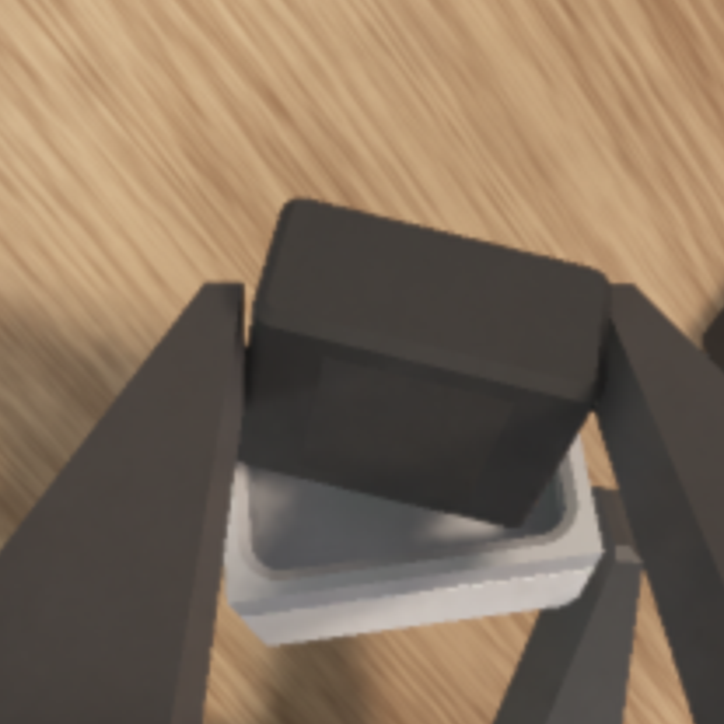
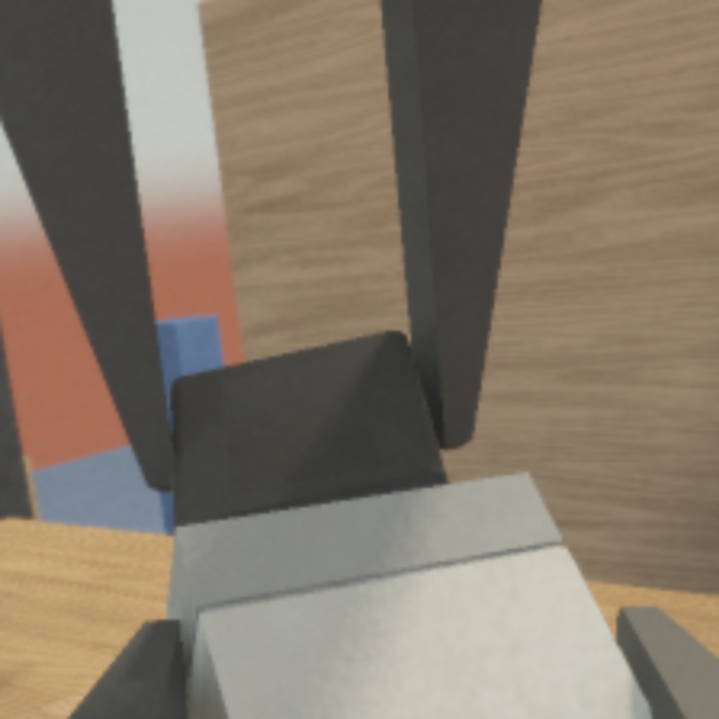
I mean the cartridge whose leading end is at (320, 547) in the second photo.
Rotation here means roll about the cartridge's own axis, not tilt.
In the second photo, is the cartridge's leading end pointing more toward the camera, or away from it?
toward
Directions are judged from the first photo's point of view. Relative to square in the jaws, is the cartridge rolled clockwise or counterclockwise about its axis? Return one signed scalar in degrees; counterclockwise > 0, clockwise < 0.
-11
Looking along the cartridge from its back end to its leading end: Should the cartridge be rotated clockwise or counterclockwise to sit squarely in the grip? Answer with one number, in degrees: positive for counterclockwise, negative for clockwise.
11
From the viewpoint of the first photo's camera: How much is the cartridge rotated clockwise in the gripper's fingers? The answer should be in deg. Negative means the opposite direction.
11
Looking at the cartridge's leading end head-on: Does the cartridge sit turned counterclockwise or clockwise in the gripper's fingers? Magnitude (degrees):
11 deg counterclockwise
